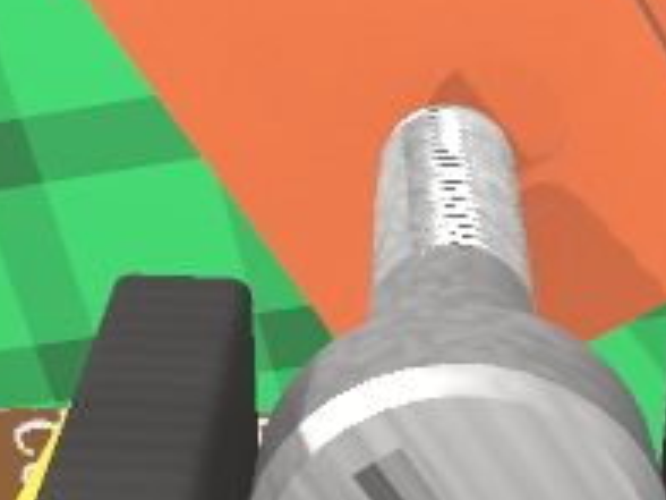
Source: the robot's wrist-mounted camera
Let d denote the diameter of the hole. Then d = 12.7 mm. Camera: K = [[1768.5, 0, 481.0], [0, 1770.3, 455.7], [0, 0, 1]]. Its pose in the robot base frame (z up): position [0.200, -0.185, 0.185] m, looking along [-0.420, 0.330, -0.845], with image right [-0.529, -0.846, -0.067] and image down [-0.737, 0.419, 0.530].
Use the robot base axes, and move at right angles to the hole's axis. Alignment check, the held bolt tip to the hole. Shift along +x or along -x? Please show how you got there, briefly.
Move right ≈ 3.5 mm, along [-0.67, -0.74, 0.00]
Move to the far side ≈ -2.0 mm, along [-0.74, 0.67, 0.00]
x: 3.5 × -0.67 + -2.0 × -0.74 = -0.9 mm
Final answer: -x
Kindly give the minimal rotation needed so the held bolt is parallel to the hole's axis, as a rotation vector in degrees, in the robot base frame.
[-7, -1, 0]
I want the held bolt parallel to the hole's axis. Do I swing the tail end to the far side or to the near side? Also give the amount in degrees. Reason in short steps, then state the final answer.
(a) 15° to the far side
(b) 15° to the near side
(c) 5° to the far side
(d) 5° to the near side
If it were straight, the held bolt would be seen about 23° from end-on
It's seen about 18° from end-on
Its tail end leans 23 - 18 = 5° to the near side, so its tip points to the far side
Final answer: c
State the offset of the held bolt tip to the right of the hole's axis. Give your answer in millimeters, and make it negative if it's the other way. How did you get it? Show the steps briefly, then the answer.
Tip at (447, 168), hole at (496, 127)
Gap along the axis ≈ 6.1 mm
Pushed straight in, it lands at (453, 141)
Its miss has a component of 39.9 px left
Scale that way ≈ 11.25 px/mm
Offset = 39.9 / 11.25 = 3.5 mm
Final answer: -3.5
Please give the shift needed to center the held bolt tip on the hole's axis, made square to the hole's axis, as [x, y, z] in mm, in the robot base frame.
[-0.9, -4.0, 0.0]
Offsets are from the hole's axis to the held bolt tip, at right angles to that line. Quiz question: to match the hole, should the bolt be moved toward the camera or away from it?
Toward it
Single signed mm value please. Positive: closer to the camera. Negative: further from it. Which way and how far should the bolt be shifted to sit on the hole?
2.0
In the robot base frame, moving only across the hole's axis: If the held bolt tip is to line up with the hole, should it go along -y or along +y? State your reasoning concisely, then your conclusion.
Move right ≈ 3.5 mm, along [-0.67, -0.74, 0.00]
Move to the far side ≈ -2.0 mm, along [-0.74, 0.67, 0.00]
y: 3.5 × -0.74 + -2.0 × 0.67 = -3.9 mm
Final answer: -y
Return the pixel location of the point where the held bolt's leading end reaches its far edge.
(436, 231)
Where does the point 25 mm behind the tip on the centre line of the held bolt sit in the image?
(450, 273)
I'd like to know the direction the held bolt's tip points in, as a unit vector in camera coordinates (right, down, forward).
[-0.03, -0.45, 0.89]
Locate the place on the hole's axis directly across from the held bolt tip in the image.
(492, 154)
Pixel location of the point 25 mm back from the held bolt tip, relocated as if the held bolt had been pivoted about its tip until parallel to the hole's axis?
(419, 300)
